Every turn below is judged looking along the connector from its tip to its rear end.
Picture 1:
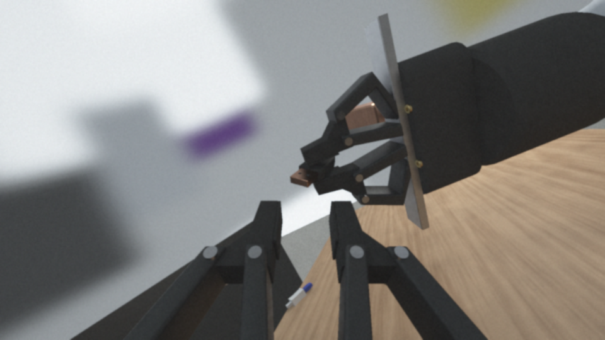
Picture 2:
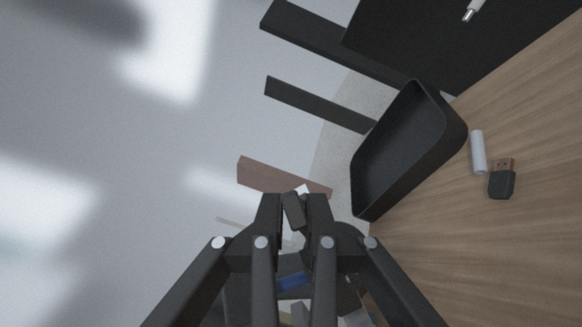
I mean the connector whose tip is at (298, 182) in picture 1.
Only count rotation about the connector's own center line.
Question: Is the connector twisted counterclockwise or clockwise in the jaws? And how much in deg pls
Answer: Clockwise, 19 degrees
